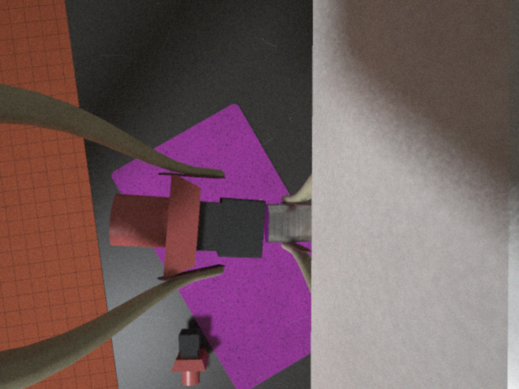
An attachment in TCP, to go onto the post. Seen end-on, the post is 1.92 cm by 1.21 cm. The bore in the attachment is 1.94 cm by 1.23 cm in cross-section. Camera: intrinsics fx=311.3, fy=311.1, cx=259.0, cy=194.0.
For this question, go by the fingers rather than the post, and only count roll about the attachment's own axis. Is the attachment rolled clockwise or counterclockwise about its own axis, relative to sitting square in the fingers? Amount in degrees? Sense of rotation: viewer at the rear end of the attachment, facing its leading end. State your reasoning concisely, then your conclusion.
Across its leading end, its midline runs from (257, 255) to (262, 200)
Square in the fingers, that would run from (257, 255) to (262, 200)
So it's rolled about 0°
=> 0 degrees
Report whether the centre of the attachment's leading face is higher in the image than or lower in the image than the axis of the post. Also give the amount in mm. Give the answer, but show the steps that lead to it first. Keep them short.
Leading end at (260, 227), post at (266, 223)
Gap along the axis ≈ 3.3 mm
Pushed straight on, it lands at (266, 227)
Its miss has a component of 4.5 px down in the image
Scale that way ≈ 2.01 px/mm
Offset = 4.5 / 2.01 = 2.2 mm
=> 2.2 mm lower
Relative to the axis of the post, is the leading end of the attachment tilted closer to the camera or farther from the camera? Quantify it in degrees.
2 degrees farther
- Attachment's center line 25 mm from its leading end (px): (209, 224)
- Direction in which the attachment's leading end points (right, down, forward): [0.98, 0.08, 0.19]
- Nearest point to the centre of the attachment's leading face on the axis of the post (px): (260, 223)
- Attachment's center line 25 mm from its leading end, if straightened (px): (209, 228)
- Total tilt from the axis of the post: 4 degrees
